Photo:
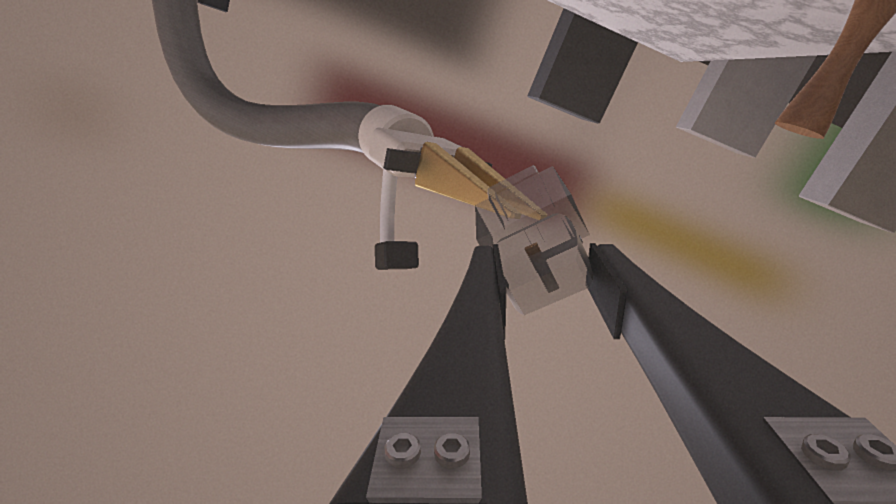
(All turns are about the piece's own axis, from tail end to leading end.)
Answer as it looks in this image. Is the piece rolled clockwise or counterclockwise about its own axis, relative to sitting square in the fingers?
Counterclockwise
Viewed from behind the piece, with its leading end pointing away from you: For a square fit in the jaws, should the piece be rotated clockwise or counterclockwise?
Clockwise
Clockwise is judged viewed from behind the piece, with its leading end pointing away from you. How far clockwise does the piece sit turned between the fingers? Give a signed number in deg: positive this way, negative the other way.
-27
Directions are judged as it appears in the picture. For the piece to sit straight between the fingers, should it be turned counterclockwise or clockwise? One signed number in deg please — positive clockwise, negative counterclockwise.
27
